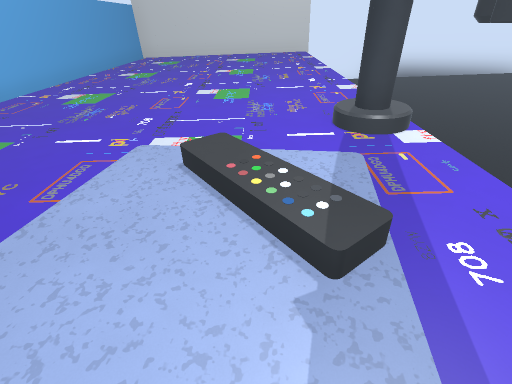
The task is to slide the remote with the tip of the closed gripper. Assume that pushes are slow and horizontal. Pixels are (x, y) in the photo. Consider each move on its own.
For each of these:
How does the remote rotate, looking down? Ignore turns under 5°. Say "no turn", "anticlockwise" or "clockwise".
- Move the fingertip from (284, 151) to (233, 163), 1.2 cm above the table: anticlockwise
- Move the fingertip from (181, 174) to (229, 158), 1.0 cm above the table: clockwise
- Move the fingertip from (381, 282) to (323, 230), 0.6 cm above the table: no turn
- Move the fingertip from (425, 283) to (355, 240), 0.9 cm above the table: no turn
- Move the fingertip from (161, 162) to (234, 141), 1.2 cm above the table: clockwise
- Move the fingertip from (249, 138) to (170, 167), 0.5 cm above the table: anticlockwise
